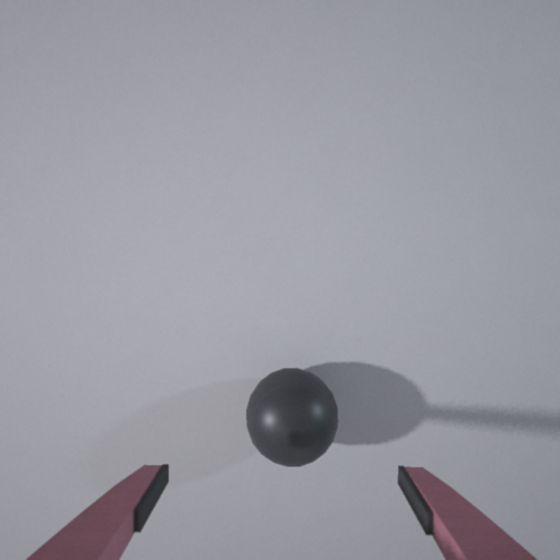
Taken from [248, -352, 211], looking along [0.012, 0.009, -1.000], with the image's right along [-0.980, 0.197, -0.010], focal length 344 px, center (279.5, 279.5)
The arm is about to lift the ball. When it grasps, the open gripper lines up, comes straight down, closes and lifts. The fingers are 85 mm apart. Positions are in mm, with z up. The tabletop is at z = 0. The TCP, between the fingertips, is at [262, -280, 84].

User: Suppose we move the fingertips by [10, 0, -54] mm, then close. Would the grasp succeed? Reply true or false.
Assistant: true

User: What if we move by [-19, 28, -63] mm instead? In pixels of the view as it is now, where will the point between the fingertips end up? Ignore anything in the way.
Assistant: [326, 450]

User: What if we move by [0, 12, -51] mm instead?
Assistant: [287, 440]

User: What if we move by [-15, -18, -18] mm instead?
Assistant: [310, 401]

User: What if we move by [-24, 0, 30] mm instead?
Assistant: [364, 518]

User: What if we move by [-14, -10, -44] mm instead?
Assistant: [305, 397]

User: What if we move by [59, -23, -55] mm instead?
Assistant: [166, 392]

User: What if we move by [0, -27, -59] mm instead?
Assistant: [273, 362]
